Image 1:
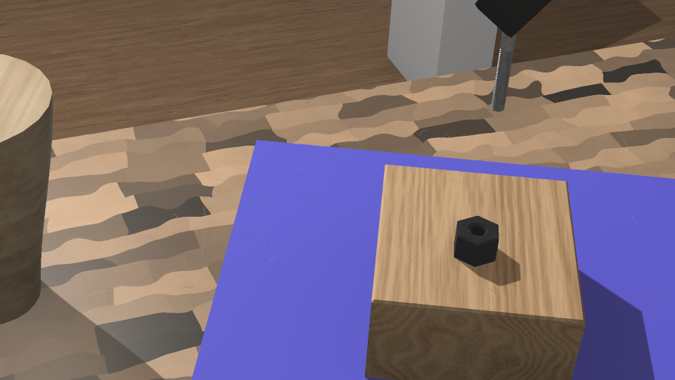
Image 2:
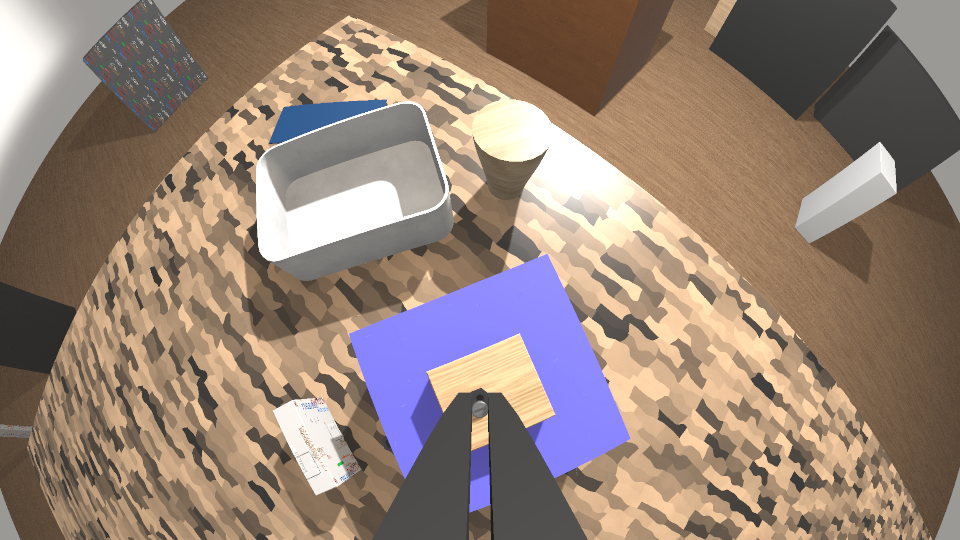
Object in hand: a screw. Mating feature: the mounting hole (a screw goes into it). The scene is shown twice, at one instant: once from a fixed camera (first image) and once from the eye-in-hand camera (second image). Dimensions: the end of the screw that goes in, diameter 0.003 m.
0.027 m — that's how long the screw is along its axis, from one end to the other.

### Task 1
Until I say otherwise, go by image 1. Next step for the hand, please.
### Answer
It's lined up and straight, so push it straight in.
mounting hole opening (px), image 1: x=478, y=229
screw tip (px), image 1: x=497, y=108
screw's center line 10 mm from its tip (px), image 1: x=503, y=68
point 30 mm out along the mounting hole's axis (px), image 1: x=495, y=122
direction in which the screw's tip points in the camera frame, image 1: [-0.04, 0.80, 0.60]
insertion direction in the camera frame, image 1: [-0.05, 0.80, 0.60]
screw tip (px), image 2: x=480, y=403
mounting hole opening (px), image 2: x=479, y=399
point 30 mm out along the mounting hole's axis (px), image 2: x=479, y=403
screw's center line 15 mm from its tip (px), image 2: x=480, y=406
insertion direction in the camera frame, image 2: [0.00, 0.29, 0.96]
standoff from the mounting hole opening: 33.4 mm
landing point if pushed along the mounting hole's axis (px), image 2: x=480, y=398
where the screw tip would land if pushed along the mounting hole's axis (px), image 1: x=477, y=228
